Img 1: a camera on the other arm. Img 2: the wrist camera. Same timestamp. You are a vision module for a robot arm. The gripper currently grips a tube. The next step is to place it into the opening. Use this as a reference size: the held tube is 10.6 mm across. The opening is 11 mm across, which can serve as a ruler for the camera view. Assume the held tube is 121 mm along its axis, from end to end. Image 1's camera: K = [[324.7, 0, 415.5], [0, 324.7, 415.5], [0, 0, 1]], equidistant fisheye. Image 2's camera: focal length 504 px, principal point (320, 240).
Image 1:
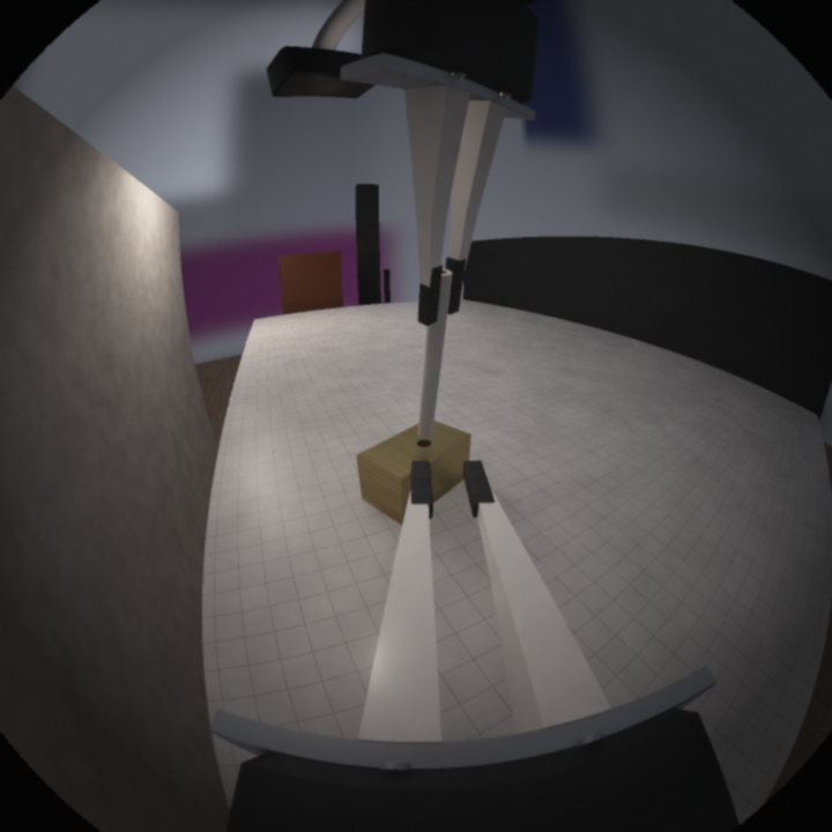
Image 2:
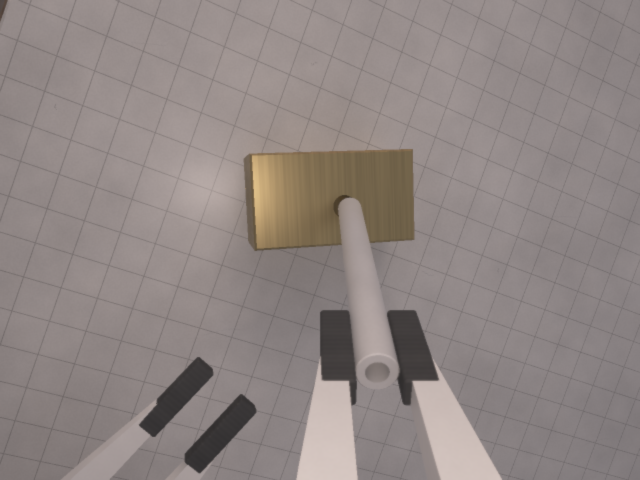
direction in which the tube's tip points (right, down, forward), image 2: [0.00, -0.38, 0.92]
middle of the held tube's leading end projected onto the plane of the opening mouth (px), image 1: (425, 443)
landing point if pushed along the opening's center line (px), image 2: (345, 208)
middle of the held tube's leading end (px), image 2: (349, 208)
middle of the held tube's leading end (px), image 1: (425, 433)
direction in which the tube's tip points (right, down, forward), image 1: [-0.05, 0.70, 0.71]
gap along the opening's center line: 8.3 mm
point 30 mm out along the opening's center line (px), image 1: (424, 406)
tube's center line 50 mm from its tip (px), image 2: (357, 252)

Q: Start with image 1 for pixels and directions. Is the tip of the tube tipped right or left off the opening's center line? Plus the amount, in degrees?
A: left, 4°

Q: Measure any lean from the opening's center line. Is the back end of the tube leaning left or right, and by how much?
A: Right, 4°
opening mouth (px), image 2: (344, 206)
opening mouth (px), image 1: (424, 443)

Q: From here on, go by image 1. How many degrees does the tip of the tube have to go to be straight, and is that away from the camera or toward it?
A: 20°, toward the camera

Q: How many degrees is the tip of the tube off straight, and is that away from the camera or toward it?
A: 20°, away from the camera

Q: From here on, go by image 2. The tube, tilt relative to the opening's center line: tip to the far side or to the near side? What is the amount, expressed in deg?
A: far side, 10°

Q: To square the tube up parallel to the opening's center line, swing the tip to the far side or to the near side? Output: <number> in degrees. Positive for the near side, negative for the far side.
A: 10
